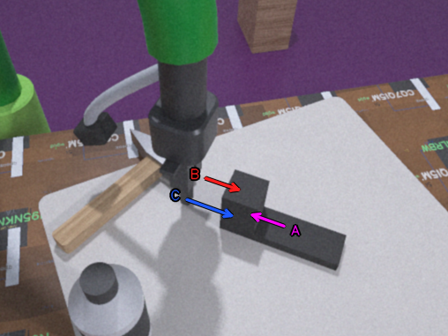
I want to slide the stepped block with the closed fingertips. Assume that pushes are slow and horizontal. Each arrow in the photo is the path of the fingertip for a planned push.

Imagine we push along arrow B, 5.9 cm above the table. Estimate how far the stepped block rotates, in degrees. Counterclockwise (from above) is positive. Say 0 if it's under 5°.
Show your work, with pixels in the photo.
The push goes from (205, 178) to (238, 189).
In the photo, it goes mostly right.
The center of mass is at (262, 216). Projected to the push's height, it's at (266, 199).
The push's line passes through the center of mass.
Pushing right, through the center of mass, slides it with almost no turn.
Answer: 0
